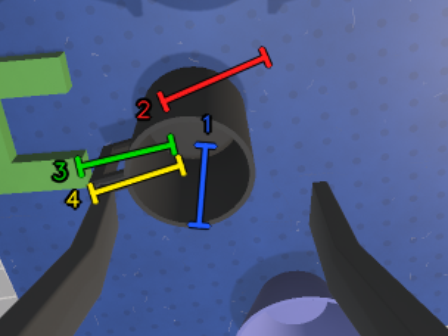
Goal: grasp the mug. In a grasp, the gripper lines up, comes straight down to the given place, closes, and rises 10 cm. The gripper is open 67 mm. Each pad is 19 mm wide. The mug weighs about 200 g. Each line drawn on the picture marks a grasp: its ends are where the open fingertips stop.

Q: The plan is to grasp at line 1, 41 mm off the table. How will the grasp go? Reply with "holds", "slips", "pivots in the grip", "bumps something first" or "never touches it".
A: holds
